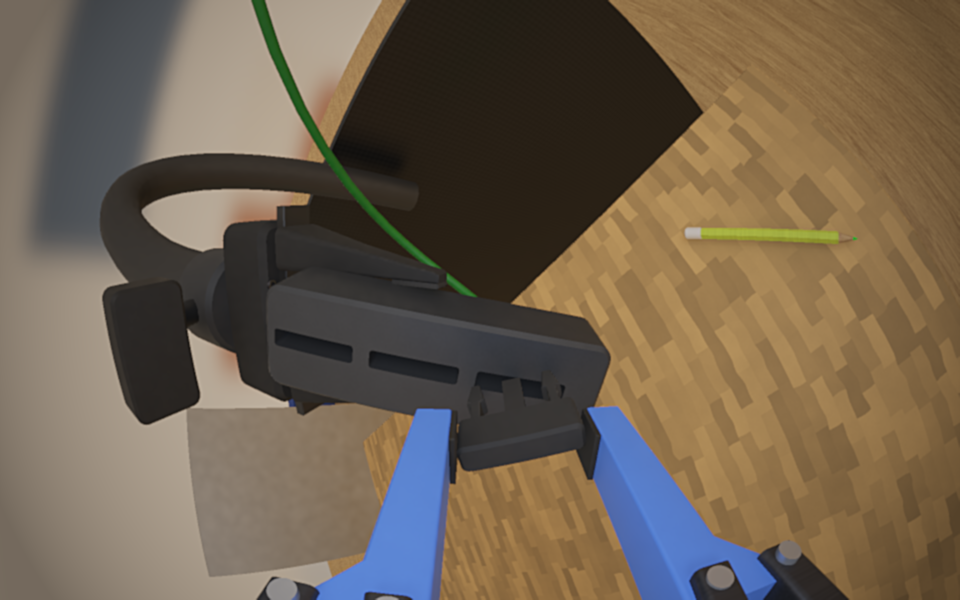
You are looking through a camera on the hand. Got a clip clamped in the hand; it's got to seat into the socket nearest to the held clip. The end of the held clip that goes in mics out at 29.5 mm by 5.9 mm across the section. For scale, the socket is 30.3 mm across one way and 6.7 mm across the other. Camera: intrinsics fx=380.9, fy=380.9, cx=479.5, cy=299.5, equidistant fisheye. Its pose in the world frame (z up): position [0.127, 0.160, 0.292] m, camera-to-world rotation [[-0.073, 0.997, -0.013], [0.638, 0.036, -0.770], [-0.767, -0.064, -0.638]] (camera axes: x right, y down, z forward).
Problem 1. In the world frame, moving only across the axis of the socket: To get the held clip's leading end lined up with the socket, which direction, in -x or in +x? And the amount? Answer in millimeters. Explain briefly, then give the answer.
Move right ≈ 2.6 mm, along [-0.21, 0.67, -0.71]
Move away from the camera ≈ 1.1 mm, along [0.93, -0.09, -0.37]
x: 2.6 × -0.21 + 1.1 × 0.93 = 0.5 mm
=> +x, 0.5 mm

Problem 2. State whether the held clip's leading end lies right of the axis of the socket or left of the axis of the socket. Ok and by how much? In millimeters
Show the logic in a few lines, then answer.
Leading end at [512, 386], socket at [520, 387]
Gap along the axis ≈ 0.4 mm
Pushed straight in, it lands at [512, 385]
Its miss has a component of 7.8 px left
Scale that way ≈ 3.02 px/mm
Offset = 7.8 / 3.02 = 2.6 mm
=> Left, 2.6 mm

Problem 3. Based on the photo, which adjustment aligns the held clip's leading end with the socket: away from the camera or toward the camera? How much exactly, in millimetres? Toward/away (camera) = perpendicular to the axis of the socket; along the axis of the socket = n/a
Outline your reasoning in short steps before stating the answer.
Leading end at [512, 386], socket at [520, 387]
Gap along the axis ≈ 0.4 mm
Pushed straight in, it lands at [512, 385]
Its miss has a component of 3.0 px toward the camera
Scale that way ≈ 2.58 px/mm
Offset = 3.0 / 2.58 = 1.2 mm
=> Away, 1.2 mm

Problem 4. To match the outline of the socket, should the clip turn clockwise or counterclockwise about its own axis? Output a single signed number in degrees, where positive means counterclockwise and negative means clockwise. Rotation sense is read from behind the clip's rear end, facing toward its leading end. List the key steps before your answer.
Across its leading end, its midline runs from [473, 394] to [551, 376]
Matched to the socket, that would run from [472, 379] to [550, 391]
So it's rolled about 25° counterclockwise
=> -25

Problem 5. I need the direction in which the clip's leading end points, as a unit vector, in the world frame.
[-0.32, -0.75, -0.59]

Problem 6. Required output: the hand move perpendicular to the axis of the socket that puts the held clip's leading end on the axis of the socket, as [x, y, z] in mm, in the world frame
[0.5, 1.6, -2.3]

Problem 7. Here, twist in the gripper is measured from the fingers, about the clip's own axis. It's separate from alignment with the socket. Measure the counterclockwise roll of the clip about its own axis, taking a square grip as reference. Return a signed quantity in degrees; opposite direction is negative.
15
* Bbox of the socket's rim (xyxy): [473, 370, 566, 402]
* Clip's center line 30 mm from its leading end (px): [521, 443]
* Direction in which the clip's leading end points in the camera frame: [0.00, -0.30, 0.95]
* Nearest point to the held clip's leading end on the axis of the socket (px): [520, 387]
